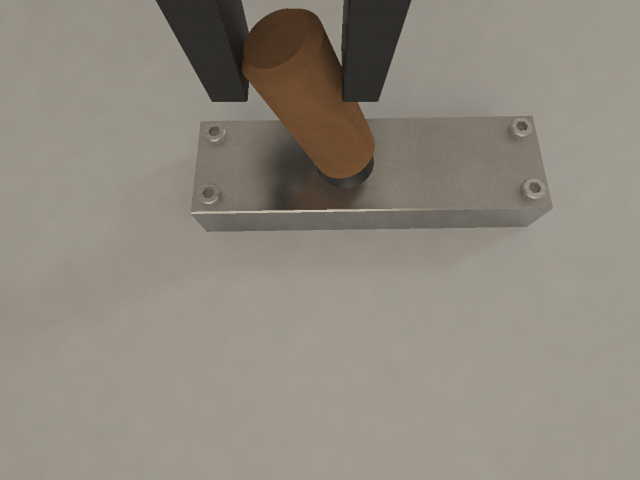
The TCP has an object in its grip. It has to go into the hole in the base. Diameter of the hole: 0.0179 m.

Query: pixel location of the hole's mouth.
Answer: (344, 161)
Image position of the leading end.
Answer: (346, 153)
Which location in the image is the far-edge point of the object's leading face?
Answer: (347, 132)
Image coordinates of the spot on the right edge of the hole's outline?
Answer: (373, 163)
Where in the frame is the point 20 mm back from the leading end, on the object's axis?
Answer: (320, 112)
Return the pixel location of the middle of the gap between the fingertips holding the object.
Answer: (295, 71)
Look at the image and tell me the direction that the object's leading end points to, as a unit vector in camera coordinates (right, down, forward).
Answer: [0.35, 0.31, 0.88]
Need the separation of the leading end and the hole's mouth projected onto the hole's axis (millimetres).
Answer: 6.6
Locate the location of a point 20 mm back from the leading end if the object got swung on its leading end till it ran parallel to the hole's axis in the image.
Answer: (349, 109)
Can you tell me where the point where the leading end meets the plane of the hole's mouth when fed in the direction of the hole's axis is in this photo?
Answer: (345, 164)
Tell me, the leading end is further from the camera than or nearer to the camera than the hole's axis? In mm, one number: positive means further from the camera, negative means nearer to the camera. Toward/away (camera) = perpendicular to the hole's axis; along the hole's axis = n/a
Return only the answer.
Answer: -1.2
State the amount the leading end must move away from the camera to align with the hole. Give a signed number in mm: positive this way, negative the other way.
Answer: 1.2
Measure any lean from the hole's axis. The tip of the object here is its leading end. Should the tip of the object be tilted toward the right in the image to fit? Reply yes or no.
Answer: no
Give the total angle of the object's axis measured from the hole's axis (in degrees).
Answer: 20
